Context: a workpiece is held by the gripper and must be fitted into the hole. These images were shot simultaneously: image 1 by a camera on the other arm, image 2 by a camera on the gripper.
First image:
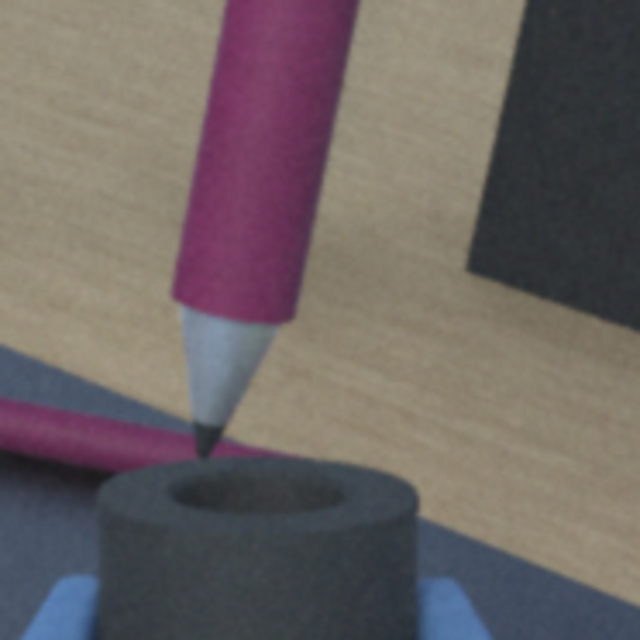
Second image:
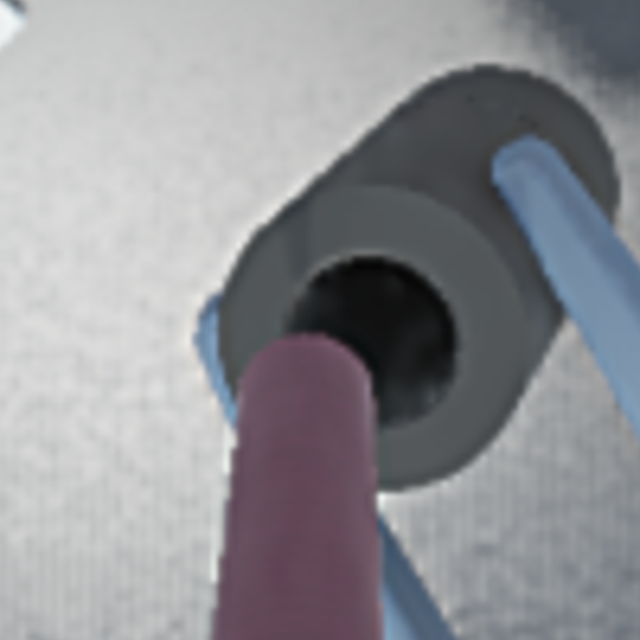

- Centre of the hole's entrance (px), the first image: (258, 490)
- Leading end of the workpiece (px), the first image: (202, 456)
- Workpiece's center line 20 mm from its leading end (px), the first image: (247, 232)
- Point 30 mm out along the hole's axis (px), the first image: (260, 138)
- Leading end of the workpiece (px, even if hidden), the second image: (306, 355)
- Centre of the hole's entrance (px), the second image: (370, 341)
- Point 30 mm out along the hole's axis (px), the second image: (290, 439)
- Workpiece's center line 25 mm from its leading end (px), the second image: (303, 439)
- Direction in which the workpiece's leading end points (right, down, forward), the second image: [0.00, -0.25, 0.97]
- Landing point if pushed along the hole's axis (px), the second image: (313, 348)
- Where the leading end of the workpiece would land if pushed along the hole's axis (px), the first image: (202, 486)
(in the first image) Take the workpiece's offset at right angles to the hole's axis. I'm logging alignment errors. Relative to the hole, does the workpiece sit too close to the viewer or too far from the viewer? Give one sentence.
It sits too far from the viewer.
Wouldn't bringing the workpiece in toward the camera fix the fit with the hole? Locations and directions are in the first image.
Yes
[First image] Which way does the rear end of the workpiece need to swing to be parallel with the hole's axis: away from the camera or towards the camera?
Away
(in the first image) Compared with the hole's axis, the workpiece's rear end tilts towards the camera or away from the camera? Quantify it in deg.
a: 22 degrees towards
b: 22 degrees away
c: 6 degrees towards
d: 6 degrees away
c
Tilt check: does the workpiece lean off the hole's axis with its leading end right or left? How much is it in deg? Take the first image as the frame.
Left, 11 degrees
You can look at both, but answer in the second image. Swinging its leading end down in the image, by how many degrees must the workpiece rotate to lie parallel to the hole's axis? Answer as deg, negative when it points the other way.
0
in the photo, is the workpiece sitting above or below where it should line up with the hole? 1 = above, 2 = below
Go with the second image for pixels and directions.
2
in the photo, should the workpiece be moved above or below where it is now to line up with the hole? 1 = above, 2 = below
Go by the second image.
1
